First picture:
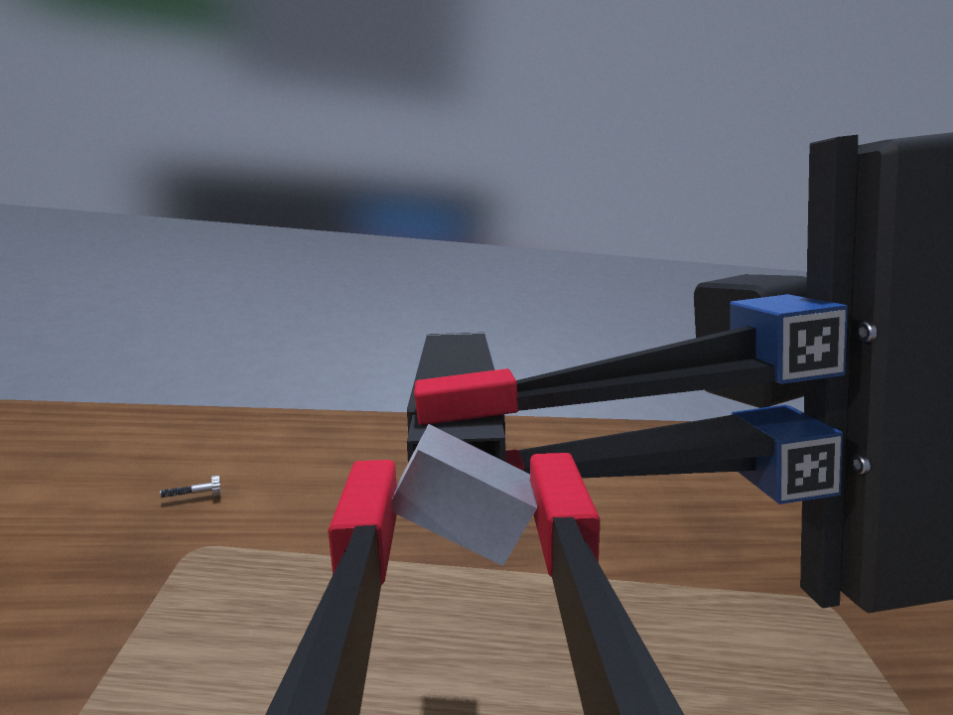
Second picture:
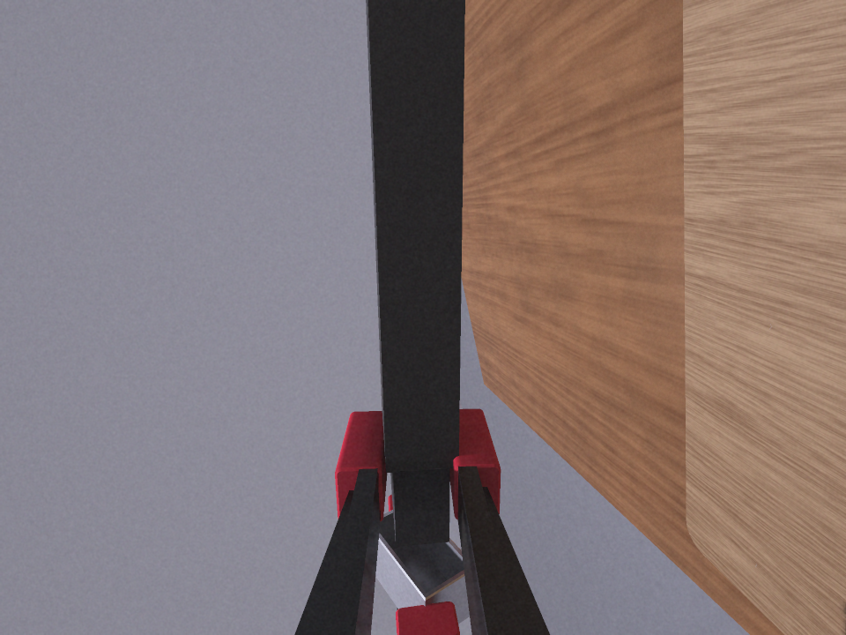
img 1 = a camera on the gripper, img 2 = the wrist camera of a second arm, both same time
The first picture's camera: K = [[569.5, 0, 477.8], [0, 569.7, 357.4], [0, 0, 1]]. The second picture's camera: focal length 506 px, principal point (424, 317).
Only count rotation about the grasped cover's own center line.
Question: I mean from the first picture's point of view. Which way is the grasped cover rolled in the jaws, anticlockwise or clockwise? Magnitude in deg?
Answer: 28 degrees clockwise

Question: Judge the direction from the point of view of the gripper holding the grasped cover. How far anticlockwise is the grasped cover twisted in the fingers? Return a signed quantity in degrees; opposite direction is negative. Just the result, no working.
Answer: -28

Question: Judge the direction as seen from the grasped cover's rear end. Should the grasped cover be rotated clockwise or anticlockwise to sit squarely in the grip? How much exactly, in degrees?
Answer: 28 degrees anticlockwise

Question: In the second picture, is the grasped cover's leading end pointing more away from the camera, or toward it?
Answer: toward

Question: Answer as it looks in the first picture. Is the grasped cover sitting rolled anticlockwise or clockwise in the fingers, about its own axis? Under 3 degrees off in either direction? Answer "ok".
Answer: clockwise
